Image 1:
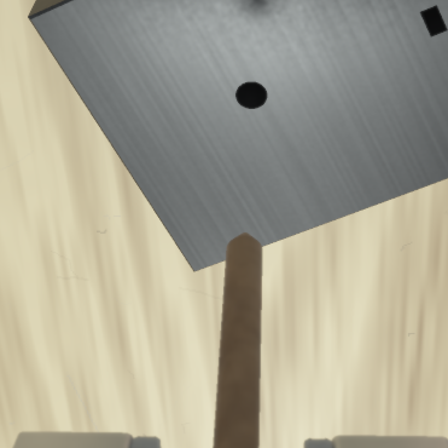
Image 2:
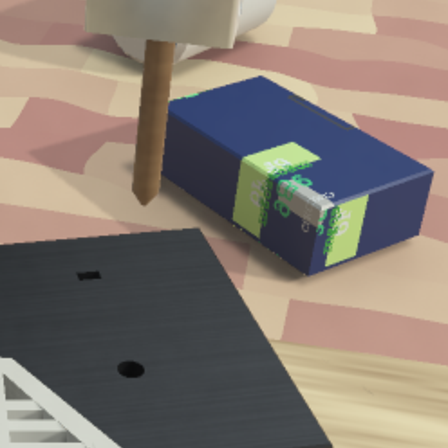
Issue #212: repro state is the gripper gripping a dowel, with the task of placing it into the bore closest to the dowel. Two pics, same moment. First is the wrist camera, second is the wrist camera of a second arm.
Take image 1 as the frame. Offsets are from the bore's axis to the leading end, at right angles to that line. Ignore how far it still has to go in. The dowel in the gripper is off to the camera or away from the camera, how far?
To the camera, 1 mm.

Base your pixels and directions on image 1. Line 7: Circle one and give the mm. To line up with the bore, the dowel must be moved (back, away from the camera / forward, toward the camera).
Back, away from the camera, 1 mm

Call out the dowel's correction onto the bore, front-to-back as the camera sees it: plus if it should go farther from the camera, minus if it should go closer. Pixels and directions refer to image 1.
+1 mm
